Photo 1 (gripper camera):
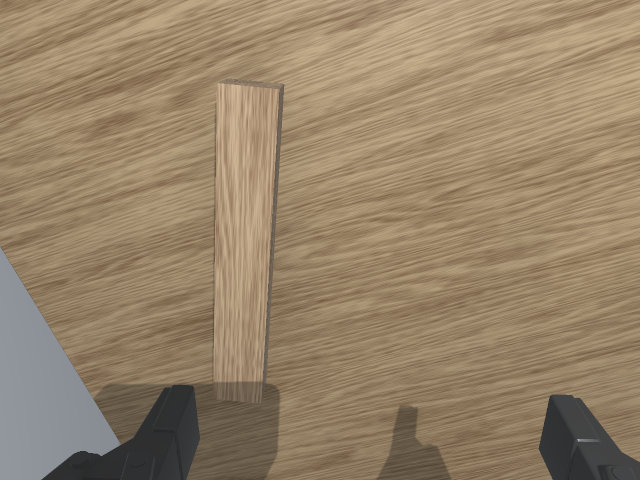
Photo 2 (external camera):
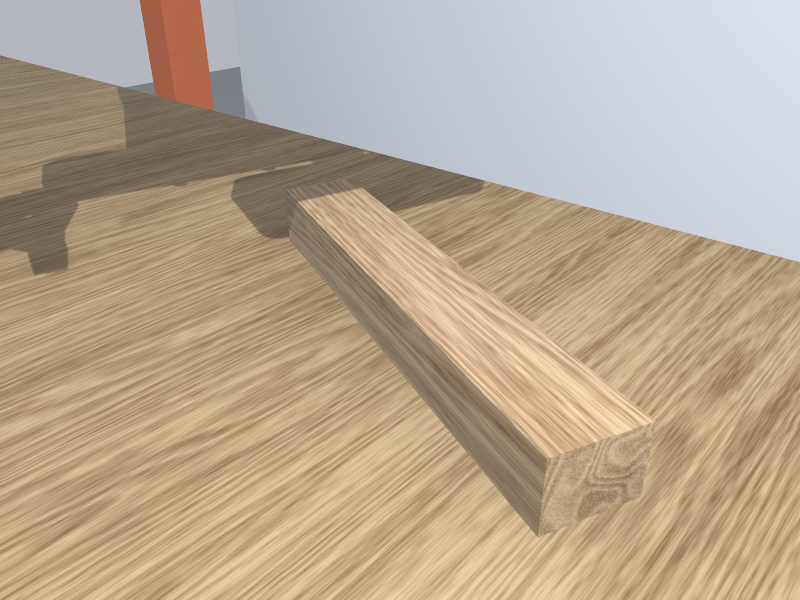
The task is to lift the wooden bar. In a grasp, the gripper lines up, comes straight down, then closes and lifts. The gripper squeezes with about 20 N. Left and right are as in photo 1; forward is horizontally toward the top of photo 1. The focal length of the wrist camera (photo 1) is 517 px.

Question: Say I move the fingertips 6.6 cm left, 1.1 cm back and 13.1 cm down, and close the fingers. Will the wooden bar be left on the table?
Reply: Yes.

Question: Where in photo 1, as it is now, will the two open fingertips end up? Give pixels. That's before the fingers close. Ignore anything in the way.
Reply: (142, 265) and (335, 268)

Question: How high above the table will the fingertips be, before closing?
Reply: 3.4 cm

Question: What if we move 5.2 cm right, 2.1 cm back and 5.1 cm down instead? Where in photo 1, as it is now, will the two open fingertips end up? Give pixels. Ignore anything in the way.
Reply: (355, 372) and (619, 378)

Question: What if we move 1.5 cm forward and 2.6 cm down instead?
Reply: (212, 329) and (523, 335)

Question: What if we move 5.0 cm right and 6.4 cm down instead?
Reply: (352, 312) and (610, 317)

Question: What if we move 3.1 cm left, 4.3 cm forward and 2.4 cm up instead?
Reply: (33, 337) and (478, 346)

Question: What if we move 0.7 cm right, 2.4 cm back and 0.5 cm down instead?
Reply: (226, 458) and (545, 468)

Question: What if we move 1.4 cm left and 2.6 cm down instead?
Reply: (176, 363) and (477, 370)
